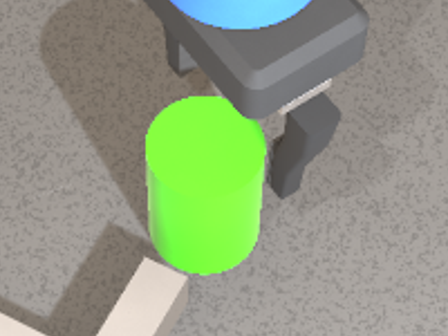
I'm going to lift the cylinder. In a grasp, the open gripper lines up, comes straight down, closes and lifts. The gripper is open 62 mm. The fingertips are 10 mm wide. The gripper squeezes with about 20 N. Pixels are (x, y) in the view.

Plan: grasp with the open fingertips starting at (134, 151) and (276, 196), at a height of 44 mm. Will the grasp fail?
No
